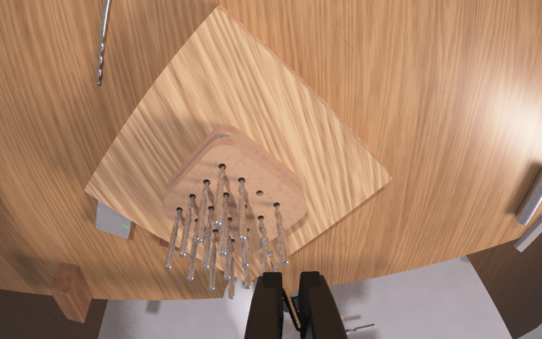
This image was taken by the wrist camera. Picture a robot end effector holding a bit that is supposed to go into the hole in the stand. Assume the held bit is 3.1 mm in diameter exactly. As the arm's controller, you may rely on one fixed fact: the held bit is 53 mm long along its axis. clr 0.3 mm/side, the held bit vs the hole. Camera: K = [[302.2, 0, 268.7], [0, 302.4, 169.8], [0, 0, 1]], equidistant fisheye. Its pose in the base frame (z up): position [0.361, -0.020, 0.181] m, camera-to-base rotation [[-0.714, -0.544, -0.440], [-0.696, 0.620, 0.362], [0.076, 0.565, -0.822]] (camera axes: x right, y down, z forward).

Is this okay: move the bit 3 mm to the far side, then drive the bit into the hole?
No. That move goes the wrong way. Tilt the bit's tail end 11 degrees left and 5 degrees to the far side, pivoting on its leading end. Move the bit 3 mm to the near side. Then push it straight in.
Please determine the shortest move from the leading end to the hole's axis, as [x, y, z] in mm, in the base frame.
[1.9, -1.9, 0.0]
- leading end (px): (262, 232)
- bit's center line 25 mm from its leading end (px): (277, 272)
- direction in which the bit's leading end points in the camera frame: [-0.25, -0.47, 0.85]
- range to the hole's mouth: 15.6 cm
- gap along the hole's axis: 26 mm
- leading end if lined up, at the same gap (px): (262, 228)
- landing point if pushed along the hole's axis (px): (259, 197)
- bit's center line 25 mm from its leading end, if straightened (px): (266, 277)
